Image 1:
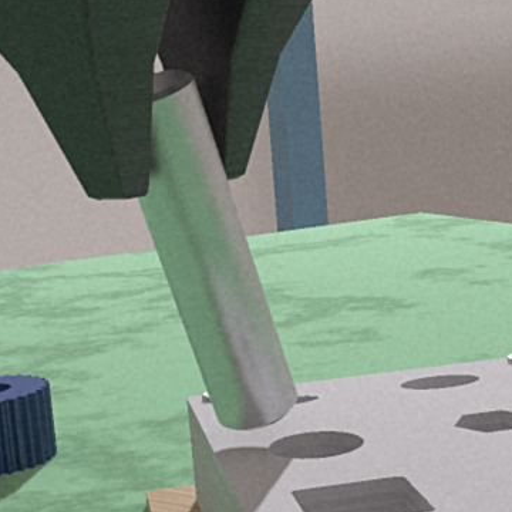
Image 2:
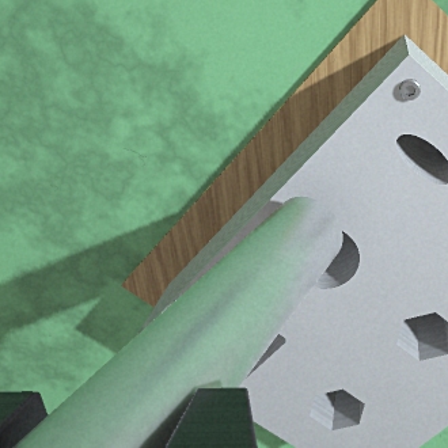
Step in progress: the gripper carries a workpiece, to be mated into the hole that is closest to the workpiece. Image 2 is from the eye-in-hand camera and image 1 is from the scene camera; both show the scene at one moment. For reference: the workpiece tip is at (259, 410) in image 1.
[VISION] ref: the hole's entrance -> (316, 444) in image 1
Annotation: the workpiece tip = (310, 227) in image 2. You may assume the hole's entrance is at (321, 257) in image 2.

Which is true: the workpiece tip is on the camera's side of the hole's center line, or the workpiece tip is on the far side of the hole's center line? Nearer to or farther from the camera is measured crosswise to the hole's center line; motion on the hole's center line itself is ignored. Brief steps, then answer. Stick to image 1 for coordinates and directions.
Image 1: tip at (259, 410), hole at (316, 444)
Image 2: tip at (310, 227), hole at (321, 257)
Let g be the gap along the axis, d the offset away from image 1's camera, and s the offset to the right in image 1
s ≈ -11.1 mm
In image 1 it looks 7.9 mm out along the axis: 0.96 g + 0.28 d + 0.01 s = 7.9
In image 2 it looks -6.3 mm out along the axis: 0.6 g - 0.61 d + 0.52 s = -6.3
Solving: g = 6.3 mm, d = 7.1 mm
Answer: Far side
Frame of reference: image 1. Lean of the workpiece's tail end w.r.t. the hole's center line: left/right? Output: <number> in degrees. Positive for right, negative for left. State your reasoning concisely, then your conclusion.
Tip at (259, 410)
50 mm back along its center line: (183, 193)
If it were straight, that would be at (238, 169)
The difference has a component of 54.0 px left
At about 5.11 px/mm, that's 54.0 / 5.11 = 10.6 mm
Its tail end leans asin(10.6 / 50) = 12° that way, so its tip points right
Answer: -12
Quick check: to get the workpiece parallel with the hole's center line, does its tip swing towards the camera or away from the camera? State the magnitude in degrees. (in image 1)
Towards, 15°
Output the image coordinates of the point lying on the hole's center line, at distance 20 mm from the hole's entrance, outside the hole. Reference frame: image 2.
(310, 313)
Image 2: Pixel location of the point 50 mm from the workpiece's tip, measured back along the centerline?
(151, 403)
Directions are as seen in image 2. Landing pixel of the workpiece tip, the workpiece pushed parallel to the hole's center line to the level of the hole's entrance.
(314, 213)
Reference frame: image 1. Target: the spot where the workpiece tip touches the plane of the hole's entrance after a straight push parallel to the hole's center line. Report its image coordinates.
(261, 439)
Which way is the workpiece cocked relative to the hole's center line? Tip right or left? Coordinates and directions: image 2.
Right
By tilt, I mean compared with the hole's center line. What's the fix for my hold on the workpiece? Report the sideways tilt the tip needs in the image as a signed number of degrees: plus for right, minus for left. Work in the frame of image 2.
-19°
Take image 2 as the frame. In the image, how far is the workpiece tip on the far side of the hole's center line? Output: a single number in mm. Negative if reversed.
-12.4
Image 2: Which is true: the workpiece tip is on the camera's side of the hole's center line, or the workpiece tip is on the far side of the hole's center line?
Camera's side
